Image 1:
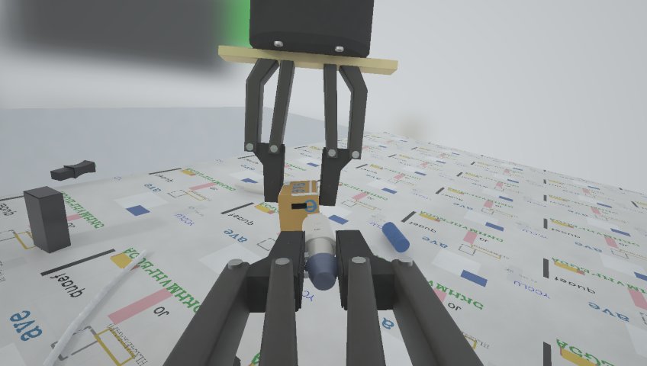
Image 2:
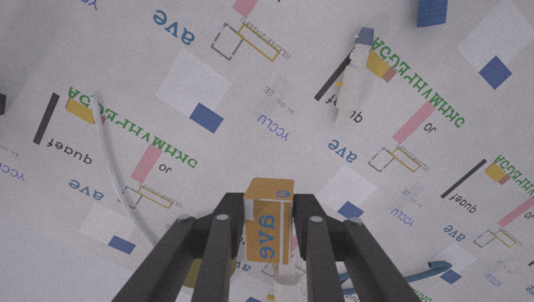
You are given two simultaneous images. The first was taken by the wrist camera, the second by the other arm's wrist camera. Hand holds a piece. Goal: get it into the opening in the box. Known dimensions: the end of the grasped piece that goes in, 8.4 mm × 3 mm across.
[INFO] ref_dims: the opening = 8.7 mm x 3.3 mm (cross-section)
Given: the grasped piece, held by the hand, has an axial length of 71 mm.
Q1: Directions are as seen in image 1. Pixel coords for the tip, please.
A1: (315, 215)
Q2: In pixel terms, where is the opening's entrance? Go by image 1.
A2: (299, 206)
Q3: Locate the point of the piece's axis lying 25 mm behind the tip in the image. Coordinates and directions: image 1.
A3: (317, 232)
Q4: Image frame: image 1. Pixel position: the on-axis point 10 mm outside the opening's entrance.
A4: (298, 211)
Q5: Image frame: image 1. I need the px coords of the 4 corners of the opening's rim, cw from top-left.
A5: (291, 203), (306, 203), (306, 208), (291, 209)
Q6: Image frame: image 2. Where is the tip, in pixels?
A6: (286, 255)
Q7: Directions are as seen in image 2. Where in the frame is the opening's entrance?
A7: (269, 253)
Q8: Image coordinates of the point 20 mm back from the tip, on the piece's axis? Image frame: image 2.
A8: (287, 284)
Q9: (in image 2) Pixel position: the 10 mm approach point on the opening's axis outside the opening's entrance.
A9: (269, 269)
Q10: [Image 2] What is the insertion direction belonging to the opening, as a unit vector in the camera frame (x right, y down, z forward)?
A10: [0.00, -0.96, -0.29]
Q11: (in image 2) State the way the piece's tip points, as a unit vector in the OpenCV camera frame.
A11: [-0.03, -0.96, -0.29]
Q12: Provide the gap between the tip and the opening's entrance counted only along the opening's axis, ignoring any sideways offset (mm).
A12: 4.0 mm
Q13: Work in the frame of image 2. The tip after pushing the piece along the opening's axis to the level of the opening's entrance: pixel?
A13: (286, 249)
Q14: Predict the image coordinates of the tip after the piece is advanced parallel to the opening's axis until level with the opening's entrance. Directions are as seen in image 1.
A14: (315, 213)
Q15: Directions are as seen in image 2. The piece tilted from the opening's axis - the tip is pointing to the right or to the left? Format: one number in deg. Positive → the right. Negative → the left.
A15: -2
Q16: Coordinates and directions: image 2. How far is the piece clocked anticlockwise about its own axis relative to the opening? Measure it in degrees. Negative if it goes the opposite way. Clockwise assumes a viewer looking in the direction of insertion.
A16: 4
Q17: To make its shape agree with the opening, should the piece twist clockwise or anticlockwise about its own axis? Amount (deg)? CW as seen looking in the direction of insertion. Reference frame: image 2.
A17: clockwise, 4 degrees
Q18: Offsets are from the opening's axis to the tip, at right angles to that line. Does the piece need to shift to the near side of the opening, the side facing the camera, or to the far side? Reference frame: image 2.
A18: near
